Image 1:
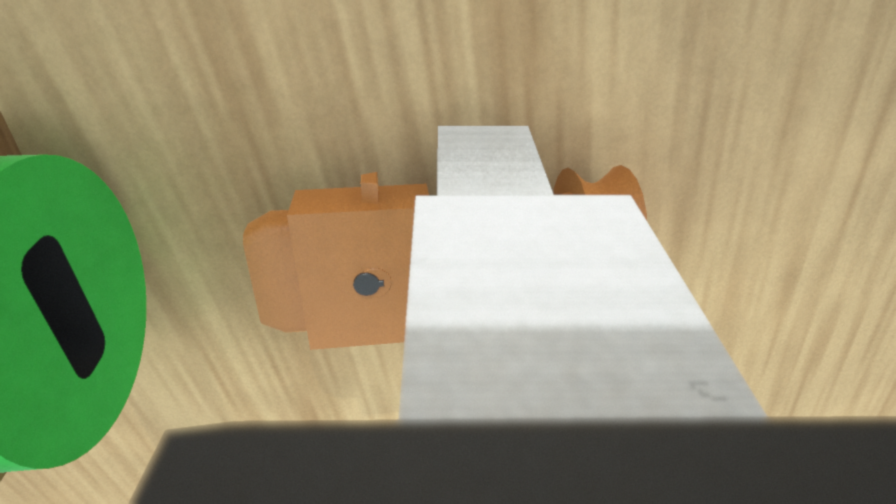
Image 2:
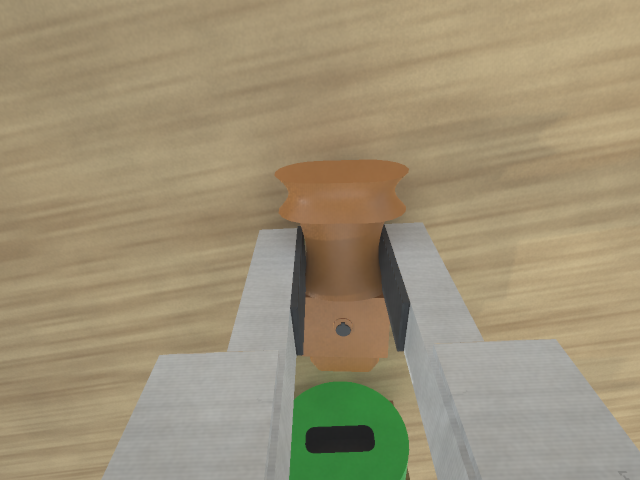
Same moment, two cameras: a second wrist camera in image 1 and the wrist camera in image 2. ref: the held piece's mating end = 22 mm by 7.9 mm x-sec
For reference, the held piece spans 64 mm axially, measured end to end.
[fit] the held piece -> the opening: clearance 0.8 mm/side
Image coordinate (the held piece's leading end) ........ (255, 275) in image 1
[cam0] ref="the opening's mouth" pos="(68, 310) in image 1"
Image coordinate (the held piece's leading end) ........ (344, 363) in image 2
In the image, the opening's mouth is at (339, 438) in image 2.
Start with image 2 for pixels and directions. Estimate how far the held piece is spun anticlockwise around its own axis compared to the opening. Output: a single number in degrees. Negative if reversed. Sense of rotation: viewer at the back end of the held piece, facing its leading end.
-5
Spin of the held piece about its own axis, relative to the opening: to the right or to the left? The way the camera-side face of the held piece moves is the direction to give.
Left
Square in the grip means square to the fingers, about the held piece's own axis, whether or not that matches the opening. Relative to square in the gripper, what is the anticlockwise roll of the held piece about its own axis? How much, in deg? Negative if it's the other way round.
-5
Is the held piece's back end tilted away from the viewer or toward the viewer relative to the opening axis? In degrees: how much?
Away, 1°
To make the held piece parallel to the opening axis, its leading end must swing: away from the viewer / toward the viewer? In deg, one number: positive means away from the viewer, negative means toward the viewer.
1
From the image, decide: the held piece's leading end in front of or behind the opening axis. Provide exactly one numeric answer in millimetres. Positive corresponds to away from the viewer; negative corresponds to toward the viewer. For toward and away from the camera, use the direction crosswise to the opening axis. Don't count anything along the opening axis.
10
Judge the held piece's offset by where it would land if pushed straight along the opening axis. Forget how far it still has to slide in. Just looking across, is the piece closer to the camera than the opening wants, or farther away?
farther away
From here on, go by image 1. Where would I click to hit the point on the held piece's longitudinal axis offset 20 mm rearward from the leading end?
(372, 267)
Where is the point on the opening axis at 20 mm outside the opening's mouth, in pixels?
(205, 302)
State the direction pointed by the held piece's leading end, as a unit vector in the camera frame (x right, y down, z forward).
[-0.99, 0.06, -0.10]
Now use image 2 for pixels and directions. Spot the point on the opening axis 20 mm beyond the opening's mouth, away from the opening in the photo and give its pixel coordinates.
(338, 400)
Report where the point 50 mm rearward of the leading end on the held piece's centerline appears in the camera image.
(341, 224)
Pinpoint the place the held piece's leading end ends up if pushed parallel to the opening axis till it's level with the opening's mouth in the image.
(345, 412)
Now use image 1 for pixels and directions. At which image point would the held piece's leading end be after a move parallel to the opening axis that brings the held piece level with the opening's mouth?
(103, 282)
